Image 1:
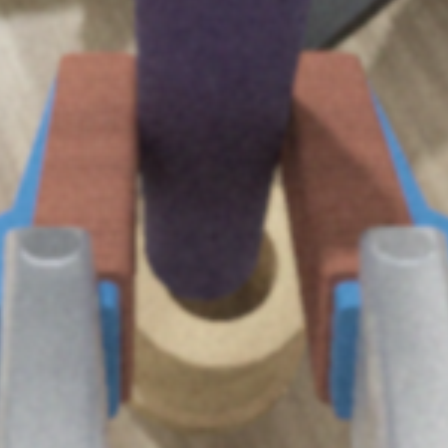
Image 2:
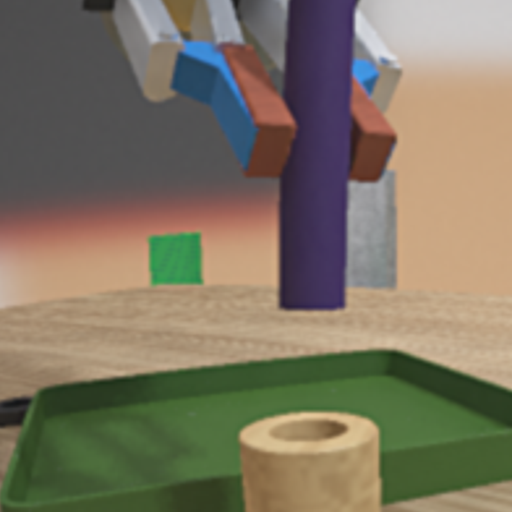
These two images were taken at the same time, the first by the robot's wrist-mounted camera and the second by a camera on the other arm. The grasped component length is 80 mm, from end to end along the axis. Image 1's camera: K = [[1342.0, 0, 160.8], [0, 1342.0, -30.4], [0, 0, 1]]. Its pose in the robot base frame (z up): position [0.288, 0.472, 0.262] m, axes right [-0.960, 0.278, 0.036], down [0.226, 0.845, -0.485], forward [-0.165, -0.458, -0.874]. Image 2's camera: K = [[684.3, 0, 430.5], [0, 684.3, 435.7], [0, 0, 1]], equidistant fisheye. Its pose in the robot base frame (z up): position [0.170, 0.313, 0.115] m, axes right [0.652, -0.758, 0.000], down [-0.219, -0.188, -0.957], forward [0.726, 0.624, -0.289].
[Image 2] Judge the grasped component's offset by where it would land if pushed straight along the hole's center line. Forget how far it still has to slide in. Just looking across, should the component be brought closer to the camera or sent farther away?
closer
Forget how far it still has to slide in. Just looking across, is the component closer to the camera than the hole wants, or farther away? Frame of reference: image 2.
farther away
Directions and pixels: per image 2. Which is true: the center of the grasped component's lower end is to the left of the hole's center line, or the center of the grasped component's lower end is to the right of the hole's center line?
Right
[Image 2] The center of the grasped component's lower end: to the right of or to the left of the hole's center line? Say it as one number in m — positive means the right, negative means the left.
0.0018
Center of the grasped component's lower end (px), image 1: (201, 242)
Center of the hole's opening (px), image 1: (218, 262)
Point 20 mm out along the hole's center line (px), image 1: (229, 217)
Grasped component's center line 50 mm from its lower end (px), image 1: (215, 71)
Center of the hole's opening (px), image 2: (308, 429)
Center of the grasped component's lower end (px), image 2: (311, 307)
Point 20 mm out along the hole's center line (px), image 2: (304, 336)
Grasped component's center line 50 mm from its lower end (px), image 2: (318, 76)
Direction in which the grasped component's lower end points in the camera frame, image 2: [-0.03, 0.96, 0.27]
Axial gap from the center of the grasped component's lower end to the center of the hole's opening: 0.0251 m
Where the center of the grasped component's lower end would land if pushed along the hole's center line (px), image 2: (316, 421)
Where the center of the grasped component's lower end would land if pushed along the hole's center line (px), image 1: (190, 297)
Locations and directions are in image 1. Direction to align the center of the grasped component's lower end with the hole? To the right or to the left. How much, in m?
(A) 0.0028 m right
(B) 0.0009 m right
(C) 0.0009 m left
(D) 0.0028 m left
A
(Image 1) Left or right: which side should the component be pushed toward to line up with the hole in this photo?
right
